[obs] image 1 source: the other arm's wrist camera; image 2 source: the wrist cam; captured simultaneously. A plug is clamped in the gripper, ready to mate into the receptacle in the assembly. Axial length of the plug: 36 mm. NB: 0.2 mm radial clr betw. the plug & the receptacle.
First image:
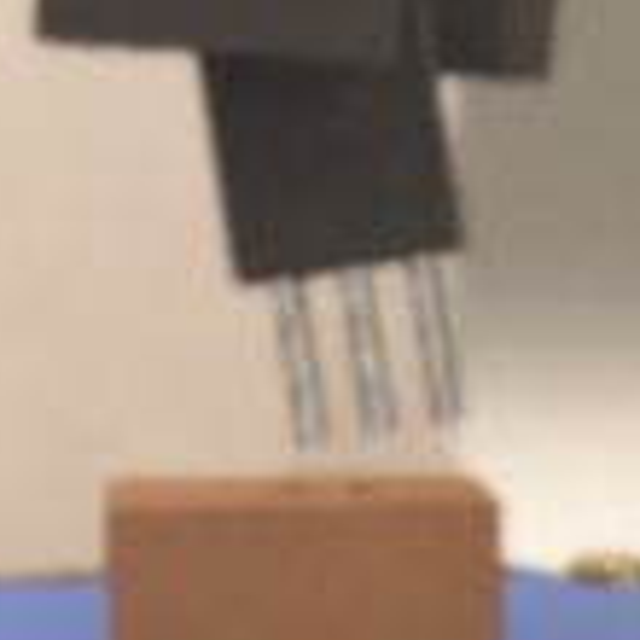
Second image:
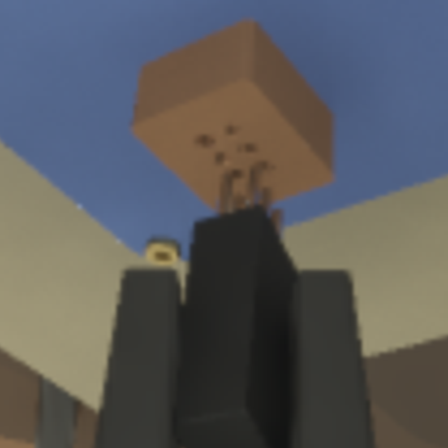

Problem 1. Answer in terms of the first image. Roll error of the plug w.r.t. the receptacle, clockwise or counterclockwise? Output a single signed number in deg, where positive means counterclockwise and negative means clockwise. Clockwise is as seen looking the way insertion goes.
-10

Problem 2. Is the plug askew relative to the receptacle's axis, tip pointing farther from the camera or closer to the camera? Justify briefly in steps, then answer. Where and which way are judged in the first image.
If it were straight, the plug would be seen about 85° from end-on
It's seen about 89° from end-on
Its tail end leans 89 - 85 = 4° farther from the camera, so its tip points closer to the camera
Answer: closer

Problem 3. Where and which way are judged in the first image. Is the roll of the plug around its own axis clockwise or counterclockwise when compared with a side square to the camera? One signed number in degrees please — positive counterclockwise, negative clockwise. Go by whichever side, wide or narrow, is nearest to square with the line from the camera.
-6

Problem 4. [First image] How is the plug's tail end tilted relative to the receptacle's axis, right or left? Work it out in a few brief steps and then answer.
Tip at (380,433)
10 mm back along its center line: (348,242)
If it were straight, that would be at (378,239)
The difference has a component of 29.7 px left
At about 19.51 px/mm, that's 29.7 / 19.51 = 1.5 mm
Its tail end leans asin(1.5 / 10) = 9° that way, so its tip points right
Answer: left

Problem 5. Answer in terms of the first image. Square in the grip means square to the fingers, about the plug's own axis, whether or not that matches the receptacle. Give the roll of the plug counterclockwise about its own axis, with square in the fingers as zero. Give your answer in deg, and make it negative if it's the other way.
23
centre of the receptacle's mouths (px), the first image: (296,489)
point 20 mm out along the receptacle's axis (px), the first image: (291,100)
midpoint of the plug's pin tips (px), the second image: (253,194)
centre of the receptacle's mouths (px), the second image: (234,154)
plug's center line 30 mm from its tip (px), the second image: (233,402)
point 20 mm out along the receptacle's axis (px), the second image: (223,301)
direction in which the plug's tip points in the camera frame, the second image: [0.08, -0.80, 0.59]
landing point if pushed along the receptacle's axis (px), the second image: (254,175)
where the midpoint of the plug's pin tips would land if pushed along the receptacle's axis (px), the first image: (381,488)

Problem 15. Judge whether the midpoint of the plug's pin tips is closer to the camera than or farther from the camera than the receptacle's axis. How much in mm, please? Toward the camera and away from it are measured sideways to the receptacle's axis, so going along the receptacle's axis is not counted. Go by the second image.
farther, 3.6 mm

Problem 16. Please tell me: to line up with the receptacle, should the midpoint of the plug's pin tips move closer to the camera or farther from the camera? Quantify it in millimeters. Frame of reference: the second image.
closer, 3.6 mm

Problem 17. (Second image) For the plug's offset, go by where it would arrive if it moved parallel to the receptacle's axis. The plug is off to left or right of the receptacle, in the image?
Right

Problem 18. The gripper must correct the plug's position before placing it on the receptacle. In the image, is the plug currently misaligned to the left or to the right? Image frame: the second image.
To the right
